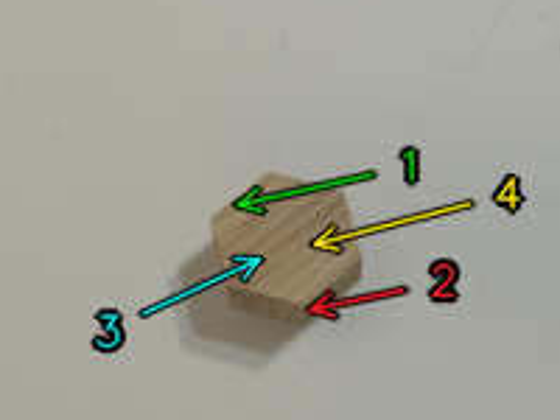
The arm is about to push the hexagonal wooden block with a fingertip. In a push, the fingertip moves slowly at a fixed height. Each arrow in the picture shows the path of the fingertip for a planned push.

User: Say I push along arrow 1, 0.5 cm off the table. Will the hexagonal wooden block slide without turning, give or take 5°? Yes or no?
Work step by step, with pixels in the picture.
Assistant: The push goes from (373, 174) to (238, 204).
In the picture, it goes mostly left.
The center of mass is at (286, 248).
The push's line passes above the center of mass.
Pushing left, above the center of mass, turns it counterclockwise.
Answer: No
